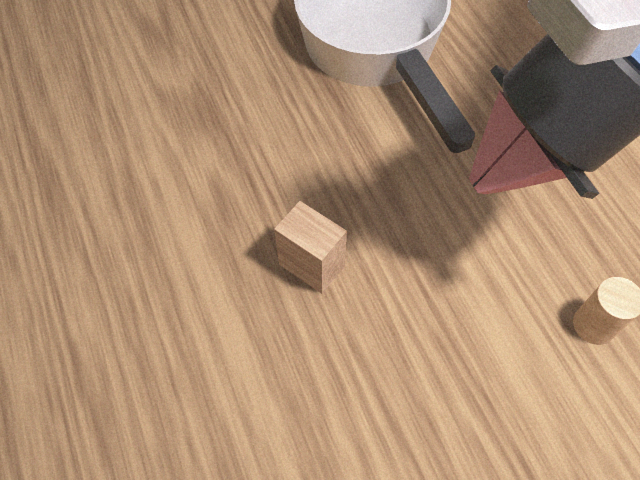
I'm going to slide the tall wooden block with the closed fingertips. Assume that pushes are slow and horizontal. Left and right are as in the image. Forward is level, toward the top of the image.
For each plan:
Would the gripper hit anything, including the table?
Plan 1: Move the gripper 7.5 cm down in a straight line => No.
